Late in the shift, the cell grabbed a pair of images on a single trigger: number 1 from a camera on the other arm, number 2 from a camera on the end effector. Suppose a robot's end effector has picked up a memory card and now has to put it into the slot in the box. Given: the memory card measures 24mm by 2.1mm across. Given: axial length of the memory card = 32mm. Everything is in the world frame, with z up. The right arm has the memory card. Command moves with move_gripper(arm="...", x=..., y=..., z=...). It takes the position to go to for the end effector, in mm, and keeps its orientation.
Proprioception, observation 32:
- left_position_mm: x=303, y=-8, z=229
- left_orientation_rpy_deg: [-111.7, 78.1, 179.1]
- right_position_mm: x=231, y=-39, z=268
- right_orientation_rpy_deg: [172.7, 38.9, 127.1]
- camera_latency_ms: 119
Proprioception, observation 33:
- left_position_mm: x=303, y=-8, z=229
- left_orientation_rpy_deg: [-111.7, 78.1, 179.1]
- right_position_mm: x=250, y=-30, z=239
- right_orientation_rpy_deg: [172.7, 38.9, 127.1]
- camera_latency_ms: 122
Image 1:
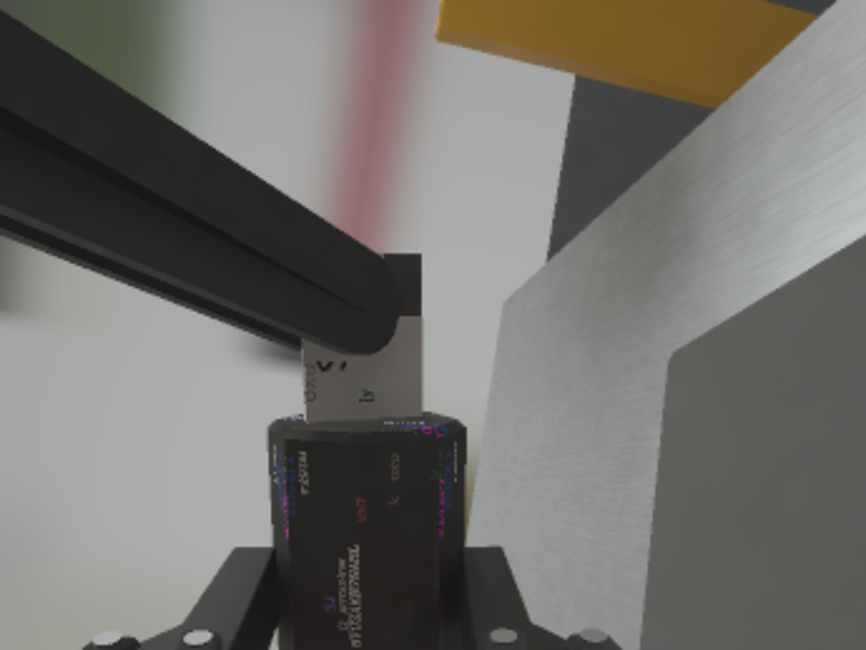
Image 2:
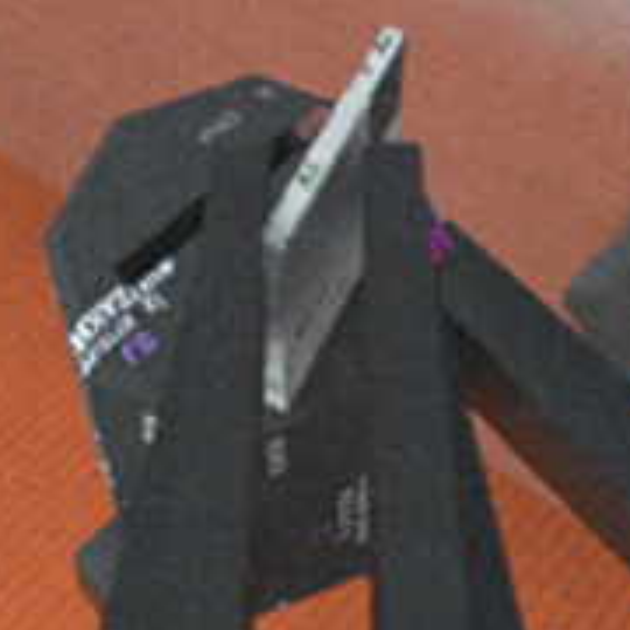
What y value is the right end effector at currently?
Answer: -30
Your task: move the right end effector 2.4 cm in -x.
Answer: move_gripper(arm="right", x=226, y=-30, z=239)
